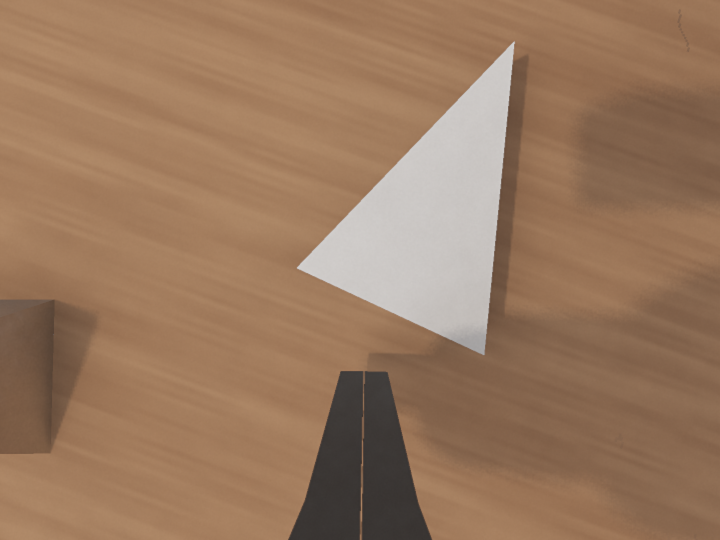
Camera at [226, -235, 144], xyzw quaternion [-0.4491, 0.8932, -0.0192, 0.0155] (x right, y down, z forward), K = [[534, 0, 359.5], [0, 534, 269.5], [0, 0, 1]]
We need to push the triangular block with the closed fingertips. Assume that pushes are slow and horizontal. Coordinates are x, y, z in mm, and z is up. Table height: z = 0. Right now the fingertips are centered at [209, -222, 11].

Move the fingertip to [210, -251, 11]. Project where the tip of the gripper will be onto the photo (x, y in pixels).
[454, 309]

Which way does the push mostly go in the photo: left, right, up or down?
right

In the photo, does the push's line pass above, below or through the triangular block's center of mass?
Below it

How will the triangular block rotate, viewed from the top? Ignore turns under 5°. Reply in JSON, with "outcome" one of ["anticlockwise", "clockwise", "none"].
{"outcome": "anticlockwise"}

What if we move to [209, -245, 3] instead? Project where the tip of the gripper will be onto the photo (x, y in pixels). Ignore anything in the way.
[434, 322]
